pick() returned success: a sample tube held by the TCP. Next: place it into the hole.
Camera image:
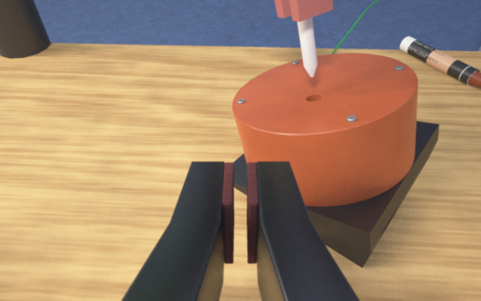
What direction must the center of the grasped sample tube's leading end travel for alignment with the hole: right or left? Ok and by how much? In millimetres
Left, 1 mm
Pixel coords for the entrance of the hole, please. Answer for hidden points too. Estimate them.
[313, 98]
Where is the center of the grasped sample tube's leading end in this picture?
[312, 76]
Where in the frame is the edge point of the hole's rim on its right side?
[321, 96]
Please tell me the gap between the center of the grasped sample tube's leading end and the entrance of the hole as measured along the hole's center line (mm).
16 mm
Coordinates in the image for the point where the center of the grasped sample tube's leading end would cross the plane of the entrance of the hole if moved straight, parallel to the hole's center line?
[314, 98]
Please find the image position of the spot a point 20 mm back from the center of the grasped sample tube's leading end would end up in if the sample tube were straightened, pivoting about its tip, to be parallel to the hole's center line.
[308, 46]
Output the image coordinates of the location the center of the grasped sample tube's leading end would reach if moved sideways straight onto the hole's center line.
[310, 76]
